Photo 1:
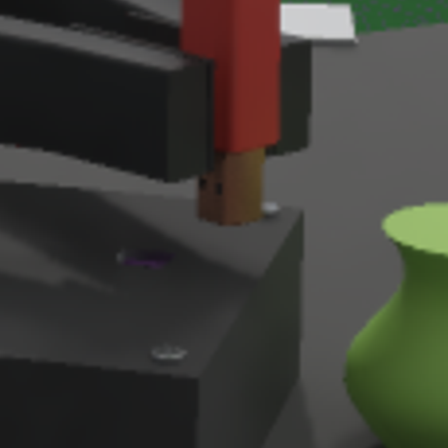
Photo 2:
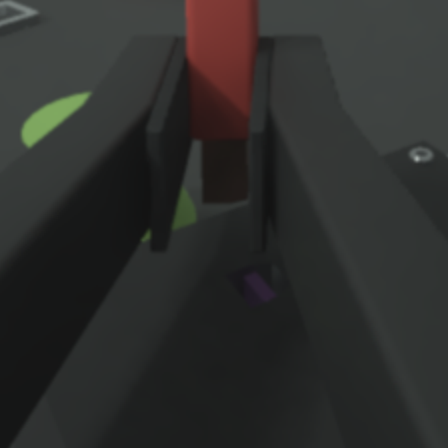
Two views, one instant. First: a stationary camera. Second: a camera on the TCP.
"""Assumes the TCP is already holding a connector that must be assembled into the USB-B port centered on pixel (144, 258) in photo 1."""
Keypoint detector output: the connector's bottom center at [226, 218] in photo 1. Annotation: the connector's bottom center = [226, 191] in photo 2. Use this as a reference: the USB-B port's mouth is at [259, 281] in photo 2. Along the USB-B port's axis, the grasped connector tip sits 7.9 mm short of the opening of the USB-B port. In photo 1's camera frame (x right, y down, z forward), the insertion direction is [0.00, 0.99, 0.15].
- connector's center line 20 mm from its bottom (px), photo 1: [229, 90]
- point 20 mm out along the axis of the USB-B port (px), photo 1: [146, 132]
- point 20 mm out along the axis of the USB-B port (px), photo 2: [258, 160]
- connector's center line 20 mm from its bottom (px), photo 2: [224, 77]
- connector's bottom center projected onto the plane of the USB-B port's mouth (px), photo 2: [227, 234]
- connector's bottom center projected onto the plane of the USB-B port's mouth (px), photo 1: [225, 268]
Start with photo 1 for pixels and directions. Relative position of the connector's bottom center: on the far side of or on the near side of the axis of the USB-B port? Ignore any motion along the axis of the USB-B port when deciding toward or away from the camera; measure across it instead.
near side
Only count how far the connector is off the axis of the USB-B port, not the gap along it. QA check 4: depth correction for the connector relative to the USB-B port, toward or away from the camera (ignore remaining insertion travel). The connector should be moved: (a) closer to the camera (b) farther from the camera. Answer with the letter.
b
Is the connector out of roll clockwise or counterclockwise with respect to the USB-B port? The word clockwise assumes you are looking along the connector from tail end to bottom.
clockwise
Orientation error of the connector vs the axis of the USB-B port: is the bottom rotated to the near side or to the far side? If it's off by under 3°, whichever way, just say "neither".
neither
